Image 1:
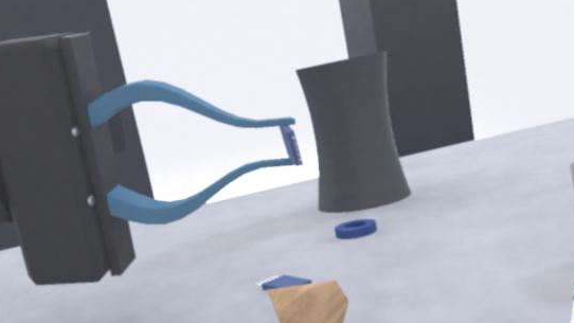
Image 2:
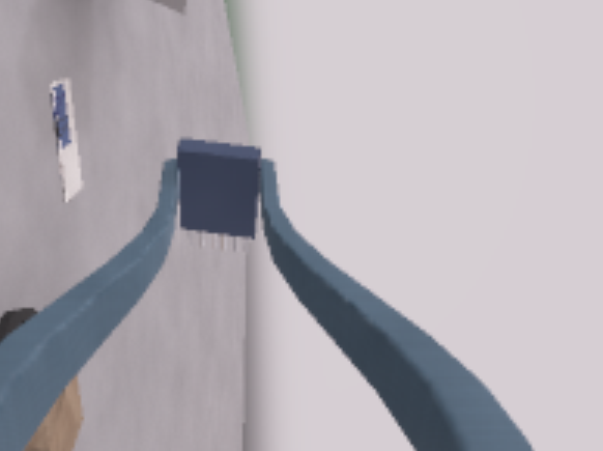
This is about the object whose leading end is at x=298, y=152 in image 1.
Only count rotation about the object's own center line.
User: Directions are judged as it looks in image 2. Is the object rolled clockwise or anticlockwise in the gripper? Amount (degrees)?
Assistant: 10° clockwise

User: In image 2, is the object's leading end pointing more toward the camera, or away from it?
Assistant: away

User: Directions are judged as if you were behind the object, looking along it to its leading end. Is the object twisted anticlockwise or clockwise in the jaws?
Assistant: clockwise

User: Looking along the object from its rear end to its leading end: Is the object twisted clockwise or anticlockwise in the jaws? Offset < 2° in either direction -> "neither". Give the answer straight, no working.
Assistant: clockwise

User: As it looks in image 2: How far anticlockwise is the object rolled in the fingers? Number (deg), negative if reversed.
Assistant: -10
